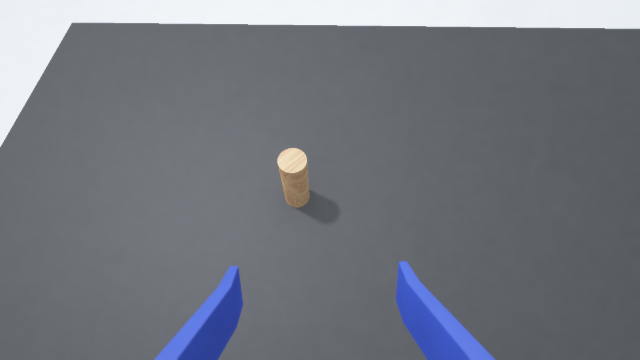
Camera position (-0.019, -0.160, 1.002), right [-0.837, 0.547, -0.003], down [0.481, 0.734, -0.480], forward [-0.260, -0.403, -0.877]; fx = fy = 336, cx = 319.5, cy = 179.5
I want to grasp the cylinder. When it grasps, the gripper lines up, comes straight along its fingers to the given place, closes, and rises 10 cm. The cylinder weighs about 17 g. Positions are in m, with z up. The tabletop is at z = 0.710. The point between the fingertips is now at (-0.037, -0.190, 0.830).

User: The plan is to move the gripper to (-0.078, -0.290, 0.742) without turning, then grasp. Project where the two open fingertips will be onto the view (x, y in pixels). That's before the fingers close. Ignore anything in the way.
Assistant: (252, 182) and (340, 179)

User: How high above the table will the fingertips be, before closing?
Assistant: 0.032 m

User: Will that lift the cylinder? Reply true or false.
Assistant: true
